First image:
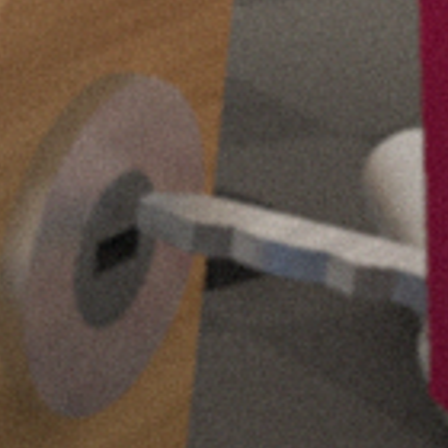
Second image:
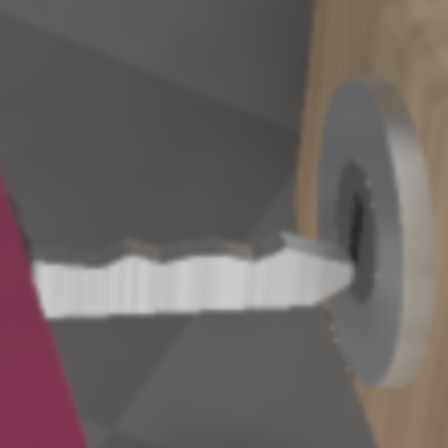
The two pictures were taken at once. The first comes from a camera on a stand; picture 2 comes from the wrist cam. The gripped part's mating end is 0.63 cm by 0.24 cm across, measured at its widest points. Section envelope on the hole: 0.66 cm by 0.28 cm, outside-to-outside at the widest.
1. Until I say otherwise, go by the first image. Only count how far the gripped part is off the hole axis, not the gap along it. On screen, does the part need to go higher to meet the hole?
No
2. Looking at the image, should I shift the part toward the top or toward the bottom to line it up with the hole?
Shift it toward the bottom of the image.
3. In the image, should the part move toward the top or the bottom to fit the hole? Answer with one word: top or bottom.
bottom
